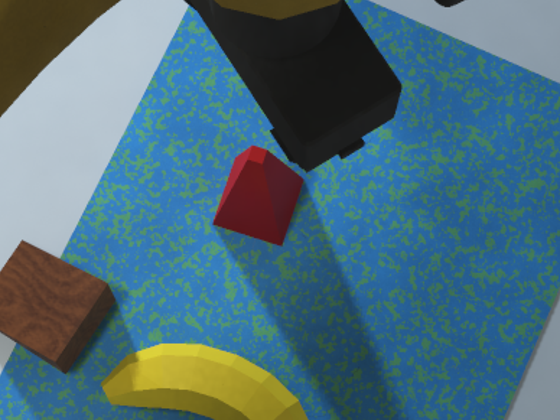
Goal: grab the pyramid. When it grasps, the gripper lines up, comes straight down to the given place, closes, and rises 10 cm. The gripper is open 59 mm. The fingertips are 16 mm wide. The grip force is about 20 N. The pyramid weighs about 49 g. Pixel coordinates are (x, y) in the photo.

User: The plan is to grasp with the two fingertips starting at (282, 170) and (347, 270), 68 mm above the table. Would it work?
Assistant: No.
